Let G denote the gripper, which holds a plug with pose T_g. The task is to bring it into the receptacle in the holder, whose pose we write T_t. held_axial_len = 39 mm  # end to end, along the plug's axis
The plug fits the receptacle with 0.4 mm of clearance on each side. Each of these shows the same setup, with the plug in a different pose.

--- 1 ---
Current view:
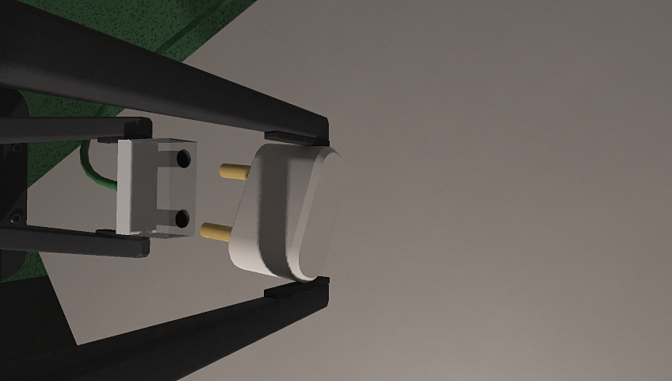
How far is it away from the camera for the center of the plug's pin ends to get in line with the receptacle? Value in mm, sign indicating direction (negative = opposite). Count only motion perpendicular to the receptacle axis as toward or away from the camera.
0

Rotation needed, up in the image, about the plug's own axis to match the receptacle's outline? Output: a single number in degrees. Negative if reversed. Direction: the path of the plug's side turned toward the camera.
-19

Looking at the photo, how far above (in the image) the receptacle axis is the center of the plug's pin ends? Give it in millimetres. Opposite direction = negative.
-3

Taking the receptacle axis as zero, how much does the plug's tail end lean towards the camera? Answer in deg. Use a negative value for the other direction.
1

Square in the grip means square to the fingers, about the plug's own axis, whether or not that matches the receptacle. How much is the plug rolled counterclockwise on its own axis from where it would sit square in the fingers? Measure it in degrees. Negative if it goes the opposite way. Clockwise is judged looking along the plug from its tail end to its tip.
-19

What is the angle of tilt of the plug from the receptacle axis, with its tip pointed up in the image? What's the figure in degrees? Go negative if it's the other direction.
4
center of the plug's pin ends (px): [213, 199]
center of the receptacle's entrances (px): [183, 188]
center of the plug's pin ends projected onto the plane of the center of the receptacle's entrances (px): [182, 198]
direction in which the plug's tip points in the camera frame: [-0.87, -0.10, 0.48]

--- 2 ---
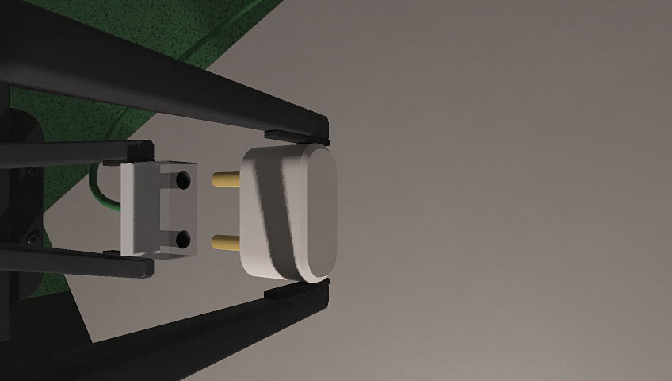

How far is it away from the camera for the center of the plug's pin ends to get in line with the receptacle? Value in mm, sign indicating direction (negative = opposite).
0

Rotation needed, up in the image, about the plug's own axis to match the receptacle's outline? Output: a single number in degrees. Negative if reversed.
0

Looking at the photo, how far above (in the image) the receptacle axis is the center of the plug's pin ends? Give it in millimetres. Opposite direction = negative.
0

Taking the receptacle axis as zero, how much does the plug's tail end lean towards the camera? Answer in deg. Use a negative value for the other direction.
0

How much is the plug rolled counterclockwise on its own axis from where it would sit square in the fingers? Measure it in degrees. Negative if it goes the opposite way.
0

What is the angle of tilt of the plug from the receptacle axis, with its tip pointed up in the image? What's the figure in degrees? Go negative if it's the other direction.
0
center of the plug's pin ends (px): [215, 210]
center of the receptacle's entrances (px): [183, 209]
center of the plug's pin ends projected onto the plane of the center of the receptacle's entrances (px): [183, 209]
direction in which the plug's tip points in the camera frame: [-0.86, 0.00, 0.51]

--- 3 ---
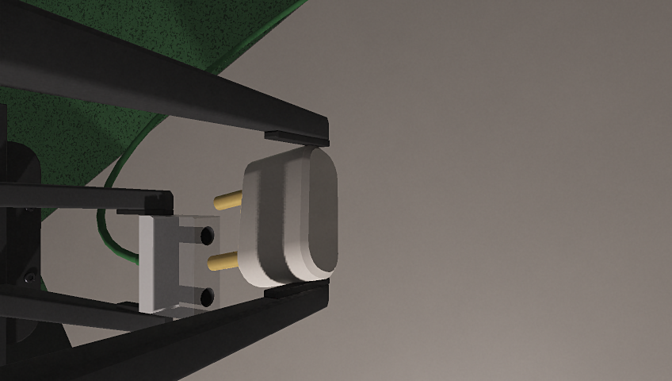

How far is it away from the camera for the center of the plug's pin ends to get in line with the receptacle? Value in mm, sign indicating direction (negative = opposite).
3

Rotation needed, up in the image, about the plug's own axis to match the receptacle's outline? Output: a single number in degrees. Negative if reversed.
-20

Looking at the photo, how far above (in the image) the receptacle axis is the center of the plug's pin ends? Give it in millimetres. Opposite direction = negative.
10

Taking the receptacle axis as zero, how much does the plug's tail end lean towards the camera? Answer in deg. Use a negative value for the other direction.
2

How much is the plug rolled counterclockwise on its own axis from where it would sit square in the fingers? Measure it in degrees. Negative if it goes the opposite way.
-20

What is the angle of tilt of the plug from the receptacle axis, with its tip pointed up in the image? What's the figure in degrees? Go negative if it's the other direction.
-11
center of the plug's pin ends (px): [214, 232]
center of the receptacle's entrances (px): [207, 266]
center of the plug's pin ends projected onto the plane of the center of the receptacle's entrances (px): [203, 232]
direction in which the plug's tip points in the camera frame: [-0.86, 0.20, 0.47]

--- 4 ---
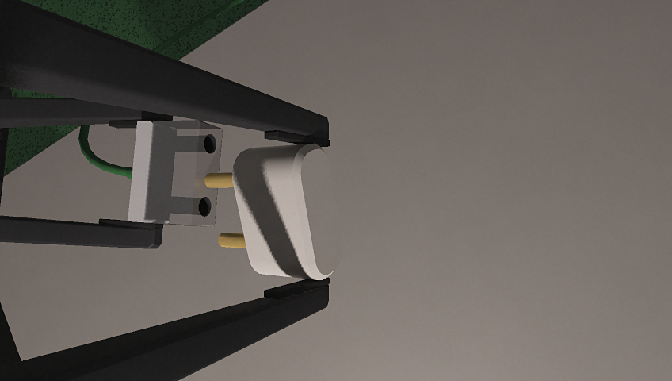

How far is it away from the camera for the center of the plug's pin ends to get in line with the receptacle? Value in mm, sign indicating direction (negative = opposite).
-3

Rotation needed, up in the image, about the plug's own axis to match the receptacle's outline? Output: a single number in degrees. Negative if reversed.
22

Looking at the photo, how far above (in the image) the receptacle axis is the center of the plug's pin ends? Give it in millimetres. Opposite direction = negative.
-11

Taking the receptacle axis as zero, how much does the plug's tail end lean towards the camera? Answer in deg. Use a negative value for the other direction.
9

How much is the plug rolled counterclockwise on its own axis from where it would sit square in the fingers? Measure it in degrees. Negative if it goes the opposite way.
17

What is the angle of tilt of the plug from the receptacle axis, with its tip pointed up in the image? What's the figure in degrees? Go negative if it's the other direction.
-2
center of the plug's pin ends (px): [215, 210]
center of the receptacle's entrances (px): [207, 175]
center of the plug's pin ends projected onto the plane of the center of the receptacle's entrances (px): [212, 210]
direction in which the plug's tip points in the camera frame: [-0.86, 0.00, 0.51]

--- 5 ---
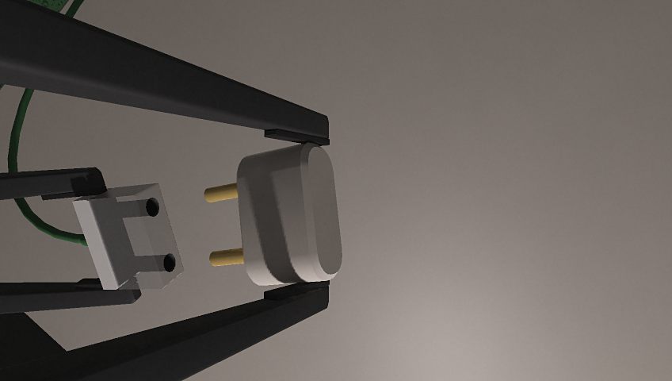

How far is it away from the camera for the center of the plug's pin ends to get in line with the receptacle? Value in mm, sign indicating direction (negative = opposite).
1

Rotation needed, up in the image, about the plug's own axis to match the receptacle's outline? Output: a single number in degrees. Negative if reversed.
-23

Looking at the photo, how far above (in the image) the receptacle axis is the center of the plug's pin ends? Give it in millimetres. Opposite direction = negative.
2

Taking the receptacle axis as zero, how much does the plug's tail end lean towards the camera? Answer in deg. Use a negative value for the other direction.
7

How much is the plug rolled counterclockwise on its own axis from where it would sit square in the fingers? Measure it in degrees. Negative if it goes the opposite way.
-2

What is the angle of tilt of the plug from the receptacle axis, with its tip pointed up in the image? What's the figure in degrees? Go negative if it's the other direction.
-4
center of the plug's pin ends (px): [210, 226]
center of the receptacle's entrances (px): [161, 235]
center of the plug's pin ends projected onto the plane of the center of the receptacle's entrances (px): [158, 230]
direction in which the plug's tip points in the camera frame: [-0.89, 0.14, 0.43]

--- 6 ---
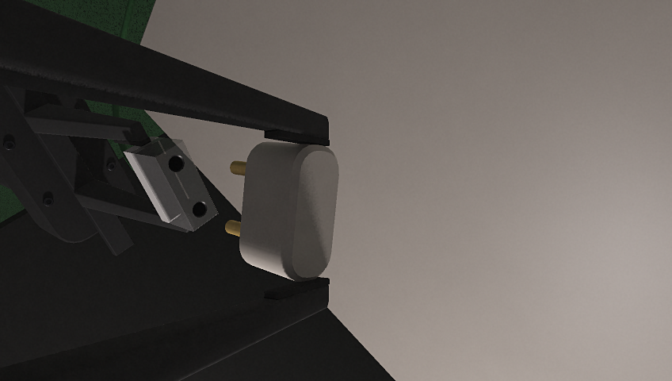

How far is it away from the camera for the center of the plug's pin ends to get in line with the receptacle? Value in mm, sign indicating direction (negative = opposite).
-2

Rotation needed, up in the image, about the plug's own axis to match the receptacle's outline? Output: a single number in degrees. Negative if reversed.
-34

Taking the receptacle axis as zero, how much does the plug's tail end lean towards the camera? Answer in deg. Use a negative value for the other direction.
1

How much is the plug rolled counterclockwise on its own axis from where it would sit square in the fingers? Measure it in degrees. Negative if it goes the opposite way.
-1

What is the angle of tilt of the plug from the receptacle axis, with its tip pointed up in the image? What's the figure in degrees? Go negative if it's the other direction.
-1
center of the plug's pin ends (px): [232, 197]
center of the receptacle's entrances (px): [188, 187]
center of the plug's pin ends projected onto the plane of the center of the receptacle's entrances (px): [193, 187]
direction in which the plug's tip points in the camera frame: [-0.72, -0.12, 0.69]

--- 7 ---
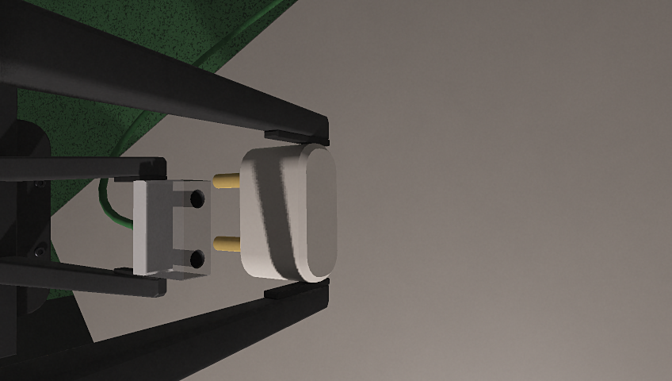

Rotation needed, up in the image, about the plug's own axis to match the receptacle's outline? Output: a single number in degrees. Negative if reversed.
0

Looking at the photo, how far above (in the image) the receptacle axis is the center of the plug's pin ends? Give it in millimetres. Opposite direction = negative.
5

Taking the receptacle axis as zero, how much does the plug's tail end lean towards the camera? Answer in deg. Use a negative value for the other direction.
1

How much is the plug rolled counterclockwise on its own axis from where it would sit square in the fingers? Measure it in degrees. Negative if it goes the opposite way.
0

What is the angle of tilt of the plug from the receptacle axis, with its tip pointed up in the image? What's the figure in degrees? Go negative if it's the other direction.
-1
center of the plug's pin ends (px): [217, 212]
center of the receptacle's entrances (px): [197, 229]
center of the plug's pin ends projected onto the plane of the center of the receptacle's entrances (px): [197, 211]
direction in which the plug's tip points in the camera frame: [-0.85, 0.02, 0.53]

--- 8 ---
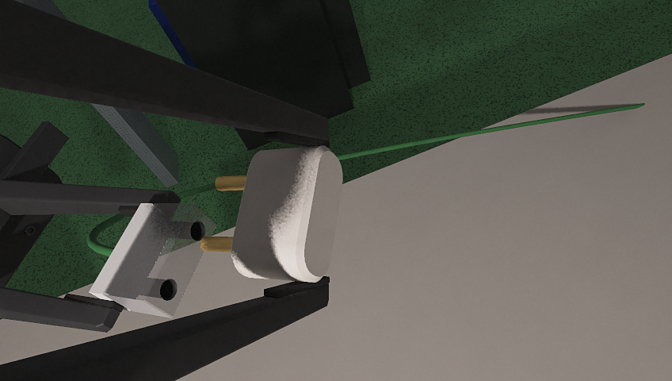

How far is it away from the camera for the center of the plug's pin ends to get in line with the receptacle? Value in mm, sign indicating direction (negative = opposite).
-7

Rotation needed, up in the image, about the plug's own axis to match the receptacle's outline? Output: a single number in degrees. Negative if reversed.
14

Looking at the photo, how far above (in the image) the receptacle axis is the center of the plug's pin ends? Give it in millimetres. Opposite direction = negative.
14

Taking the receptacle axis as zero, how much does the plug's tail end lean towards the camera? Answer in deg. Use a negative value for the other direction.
-2

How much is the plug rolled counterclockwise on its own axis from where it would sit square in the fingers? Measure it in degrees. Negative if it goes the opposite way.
-21

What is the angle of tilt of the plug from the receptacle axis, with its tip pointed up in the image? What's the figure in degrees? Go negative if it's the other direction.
-1
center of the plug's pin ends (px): [211, 213]
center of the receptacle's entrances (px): [183, 259]
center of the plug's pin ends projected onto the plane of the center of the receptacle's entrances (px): [206, 212]
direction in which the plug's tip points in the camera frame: [-0.89, 0.02, 0.46]
